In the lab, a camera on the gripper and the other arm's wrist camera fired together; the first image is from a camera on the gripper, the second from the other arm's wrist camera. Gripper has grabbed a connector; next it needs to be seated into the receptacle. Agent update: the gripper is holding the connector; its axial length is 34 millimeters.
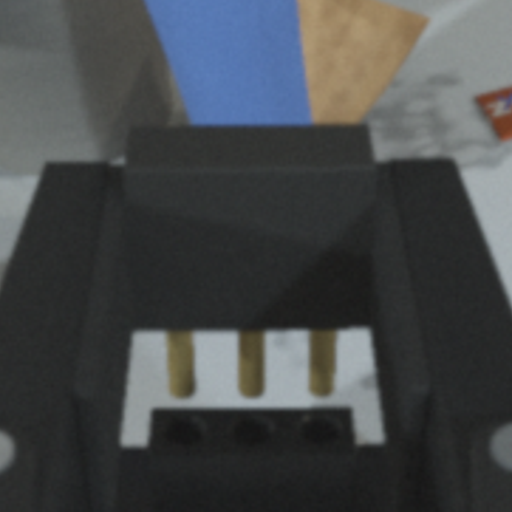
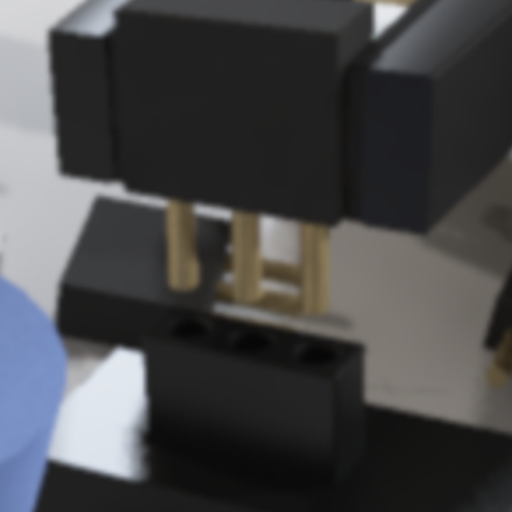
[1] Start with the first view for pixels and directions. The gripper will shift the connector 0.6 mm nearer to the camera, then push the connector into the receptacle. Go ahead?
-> Yes. It's already straight, so go ahead.
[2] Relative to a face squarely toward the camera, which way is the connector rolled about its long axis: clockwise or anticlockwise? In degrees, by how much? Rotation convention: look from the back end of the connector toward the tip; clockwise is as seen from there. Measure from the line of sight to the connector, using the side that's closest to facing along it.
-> 0.0°
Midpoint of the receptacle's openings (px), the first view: (251, 429)
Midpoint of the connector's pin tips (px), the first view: (252, 390)
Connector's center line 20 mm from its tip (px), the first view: (250, 253)
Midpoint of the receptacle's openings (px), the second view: (251, 339)
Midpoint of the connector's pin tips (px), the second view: (247, 295)
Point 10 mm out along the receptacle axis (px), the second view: (249, 261)
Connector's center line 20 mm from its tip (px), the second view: (244, 129)
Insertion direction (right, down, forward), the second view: [0.12, 0.80, 0.58]
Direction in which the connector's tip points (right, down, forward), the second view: [0.12, 0.80, 0.58]
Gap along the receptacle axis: 5.9 mm
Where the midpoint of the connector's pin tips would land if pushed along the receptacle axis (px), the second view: (248, 341)
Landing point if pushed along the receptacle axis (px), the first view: (252, 425)
